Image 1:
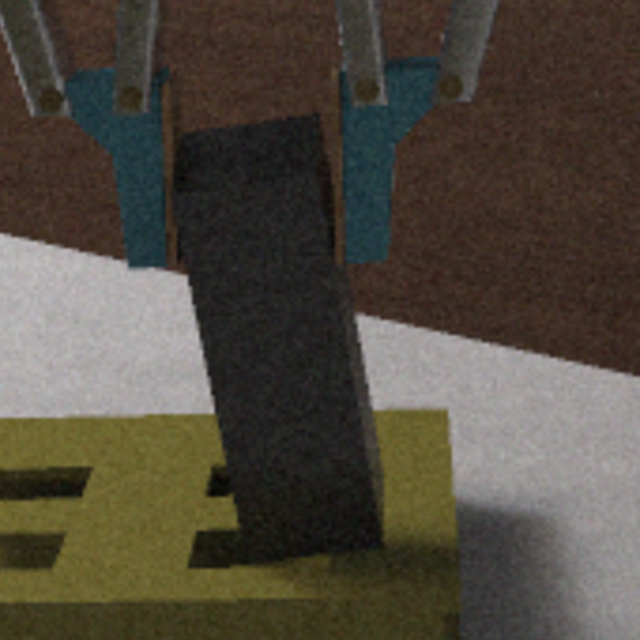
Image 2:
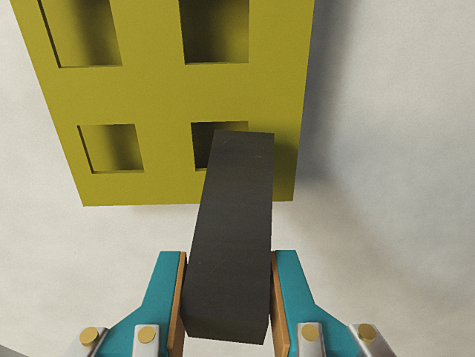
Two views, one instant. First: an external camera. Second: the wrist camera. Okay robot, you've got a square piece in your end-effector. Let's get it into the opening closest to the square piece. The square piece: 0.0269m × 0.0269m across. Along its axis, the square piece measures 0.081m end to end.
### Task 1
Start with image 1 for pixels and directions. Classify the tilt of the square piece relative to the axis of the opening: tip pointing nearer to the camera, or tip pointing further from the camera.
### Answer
further

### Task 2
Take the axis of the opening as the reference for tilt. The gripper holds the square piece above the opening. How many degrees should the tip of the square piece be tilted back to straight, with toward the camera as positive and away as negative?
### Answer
+16°

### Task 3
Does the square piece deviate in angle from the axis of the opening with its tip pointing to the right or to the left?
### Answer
right

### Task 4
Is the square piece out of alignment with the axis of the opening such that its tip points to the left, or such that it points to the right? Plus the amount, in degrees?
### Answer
8° right

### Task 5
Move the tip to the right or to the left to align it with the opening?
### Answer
left

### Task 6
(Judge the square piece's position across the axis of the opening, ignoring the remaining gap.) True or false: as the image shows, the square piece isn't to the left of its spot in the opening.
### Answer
True
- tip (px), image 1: (316, 519)
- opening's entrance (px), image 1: (260, 547)
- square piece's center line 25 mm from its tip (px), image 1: (295, 411)
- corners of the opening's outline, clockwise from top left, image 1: (196, 530), (331, 527), (328, 565), (186, 568)
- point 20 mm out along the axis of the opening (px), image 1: (257, 450)
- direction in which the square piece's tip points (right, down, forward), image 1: [0.21, 0.86, 0.46]
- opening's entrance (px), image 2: (220, 147)
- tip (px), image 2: (243, 152)
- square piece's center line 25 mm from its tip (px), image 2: (239, 193)
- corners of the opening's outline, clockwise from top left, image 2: (190, 122), (248, 120), (248, 169), (195, 171)
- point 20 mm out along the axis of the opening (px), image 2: (220, 168)
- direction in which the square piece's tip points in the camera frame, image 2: [0.10, -0.77, 0.63]
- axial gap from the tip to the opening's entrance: 5.5 mm
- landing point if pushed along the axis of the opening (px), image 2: (243, 146)
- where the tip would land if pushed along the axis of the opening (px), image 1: (317, 546)

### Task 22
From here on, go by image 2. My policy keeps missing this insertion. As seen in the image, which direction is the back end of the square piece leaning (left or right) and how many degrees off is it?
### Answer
Left, 7 degrees

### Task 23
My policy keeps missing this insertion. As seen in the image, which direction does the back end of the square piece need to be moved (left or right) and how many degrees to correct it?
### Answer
Right, 7 degrees
